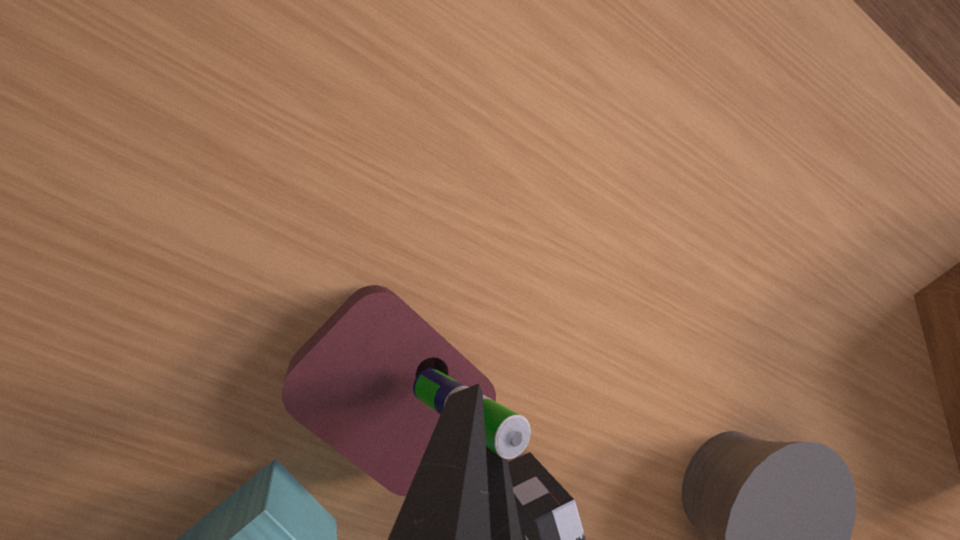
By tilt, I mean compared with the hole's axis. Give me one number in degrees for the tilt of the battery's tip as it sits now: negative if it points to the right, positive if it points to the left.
+15°
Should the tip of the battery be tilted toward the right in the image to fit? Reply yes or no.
yes
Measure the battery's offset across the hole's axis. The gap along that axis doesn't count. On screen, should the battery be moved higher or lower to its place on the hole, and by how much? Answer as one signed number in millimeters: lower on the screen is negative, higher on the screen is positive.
+0.7 mm
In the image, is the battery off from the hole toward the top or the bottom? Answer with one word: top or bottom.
bottom
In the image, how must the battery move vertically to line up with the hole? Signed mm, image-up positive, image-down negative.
+0.7 mm
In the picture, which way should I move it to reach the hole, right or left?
right
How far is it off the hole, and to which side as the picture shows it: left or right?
3.3 mm to the left
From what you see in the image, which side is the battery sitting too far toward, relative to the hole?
The left
